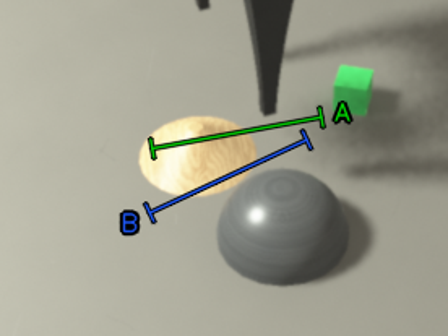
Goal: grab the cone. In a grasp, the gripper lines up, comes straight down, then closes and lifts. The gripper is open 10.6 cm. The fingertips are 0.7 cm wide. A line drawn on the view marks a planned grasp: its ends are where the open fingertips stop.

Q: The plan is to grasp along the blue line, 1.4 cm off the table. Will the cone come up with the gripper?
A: No.
